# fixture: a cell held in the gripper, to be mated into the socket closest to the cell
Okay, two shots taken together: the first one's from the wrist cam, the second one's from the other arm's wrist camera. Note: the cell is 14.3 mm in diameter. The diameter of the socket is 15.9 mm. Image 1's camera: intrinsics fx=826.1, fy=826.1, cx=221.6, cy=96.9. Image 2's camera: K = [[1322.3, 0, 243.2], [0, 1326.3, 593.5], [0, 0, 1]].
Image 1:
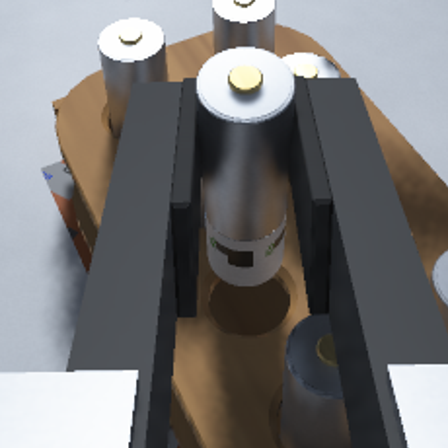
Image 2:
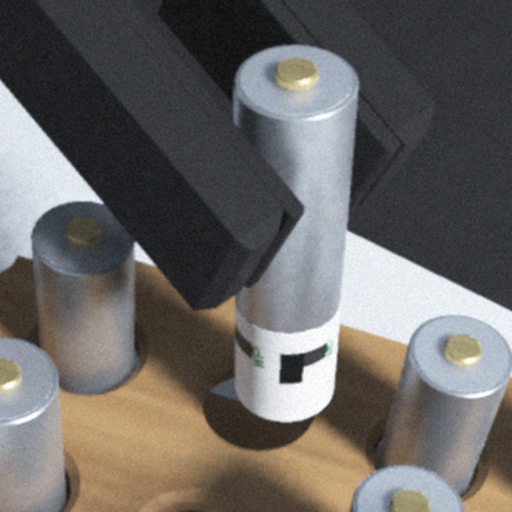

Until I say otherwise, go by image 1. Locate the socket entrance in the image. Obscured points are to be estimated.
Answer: (249, 294)

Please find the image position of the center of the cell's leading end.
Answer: (245, 252)

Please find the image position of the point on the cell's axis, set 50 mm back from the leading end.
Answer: (245, 82)

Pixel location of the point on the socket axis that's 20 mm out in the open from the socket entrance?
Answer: (249, 232)

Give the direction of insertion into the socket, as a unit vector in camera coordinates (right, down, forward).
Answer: [0.02, 0.71, 0.71]

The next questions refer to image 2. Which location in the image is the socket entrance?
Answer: (255, 401)

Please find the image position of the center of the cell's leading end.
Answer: (284, 386)

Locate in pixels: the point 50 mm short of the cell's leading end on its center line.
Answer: (296, 79)

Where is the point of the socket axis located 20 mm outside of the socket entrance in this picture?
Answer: (267, 309)

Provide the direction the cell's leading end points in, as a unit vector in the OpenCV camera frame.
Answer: [0.00, 0.57, 0.82]

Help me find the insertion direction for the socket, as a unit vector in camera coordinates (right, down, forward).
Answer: [-0.08, 0.50, 0.86]

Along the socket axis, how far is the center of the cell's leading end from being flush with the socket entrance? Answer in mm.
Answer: 7.3 mm

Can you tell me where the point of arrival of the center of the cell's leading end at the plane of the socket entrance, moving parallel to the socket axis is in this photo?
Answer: (279, 417)

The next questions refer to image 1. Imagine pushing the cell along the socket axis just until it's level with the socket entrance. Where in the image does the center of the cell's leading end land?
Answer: (245, 274)

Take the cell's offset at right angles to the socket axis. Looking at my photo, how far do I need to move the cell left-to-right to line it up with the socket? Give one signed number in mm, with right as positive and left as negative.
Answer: +0.6 mm

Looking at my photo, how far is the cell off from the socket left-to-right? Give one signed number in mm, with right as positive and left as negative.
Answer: -0.6 mm

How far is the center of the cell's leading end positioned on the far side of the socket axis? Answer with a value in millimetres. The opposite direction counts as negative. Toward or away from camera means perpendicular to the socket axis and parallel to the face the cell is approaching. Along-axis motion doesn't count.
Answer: 4.6

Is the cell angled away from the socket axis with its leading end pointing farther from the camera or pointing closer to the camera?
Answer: Farther

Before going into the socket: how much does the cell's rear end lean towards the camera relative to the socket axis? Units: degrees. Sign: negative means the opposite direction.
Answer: 6

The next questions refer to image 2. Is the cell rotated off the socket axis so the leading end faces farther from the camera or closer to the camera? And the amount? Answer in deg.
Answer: Closer, 4 deg

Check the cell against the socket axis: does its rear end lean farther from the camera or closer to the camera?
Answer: Farther

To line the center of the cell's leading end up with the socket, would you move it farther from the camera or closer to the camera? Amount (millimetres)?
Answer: Farther, 2.4 mm
